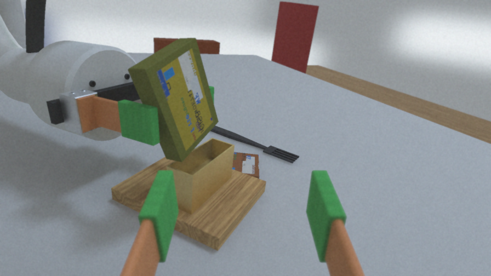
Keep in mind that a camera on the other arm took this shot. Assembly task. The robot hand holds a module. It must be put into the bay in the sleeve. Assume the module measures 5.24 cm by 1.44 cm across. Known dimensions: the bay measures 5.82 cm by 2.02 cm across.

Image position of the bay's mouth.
(203, 154)
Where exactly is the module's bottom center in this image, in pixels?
(194, 139)
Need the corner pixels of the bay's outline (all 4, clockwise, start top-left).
(169, 166), (212, 138), (232, 145), (192, 175)
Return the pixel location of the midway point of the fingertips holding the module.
(187, 112)
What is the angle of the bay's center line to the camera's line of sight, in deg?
61
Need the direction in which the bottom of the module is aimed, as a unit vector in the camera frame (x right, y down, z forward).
[0.18, 0.80, 0.57]
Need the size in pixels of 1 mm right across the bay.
1.3
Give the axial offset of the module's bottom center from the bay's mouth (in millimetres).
10
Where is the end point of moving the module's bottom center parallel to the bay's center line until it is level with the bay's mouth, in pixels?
(193, 151)
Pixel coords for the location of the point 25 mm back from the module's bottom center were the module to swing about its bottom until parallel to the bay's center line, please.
(195, 109)
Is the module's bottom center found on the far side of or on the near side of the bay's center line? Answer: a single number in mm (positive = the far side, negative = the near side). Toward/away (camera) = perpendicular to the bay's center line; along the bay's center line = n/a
5
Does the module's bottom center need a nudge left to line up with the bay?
no
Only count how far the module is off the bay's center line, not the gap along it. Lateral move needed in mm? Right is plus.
8 mm
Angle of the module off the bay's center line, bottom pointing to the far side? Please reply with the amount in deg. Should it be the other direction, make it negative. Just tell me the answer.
9
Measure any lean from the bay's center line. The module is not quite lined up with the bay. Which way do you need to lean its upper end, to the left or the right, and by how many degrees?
To the right, 17°
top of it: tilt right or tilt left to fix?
right
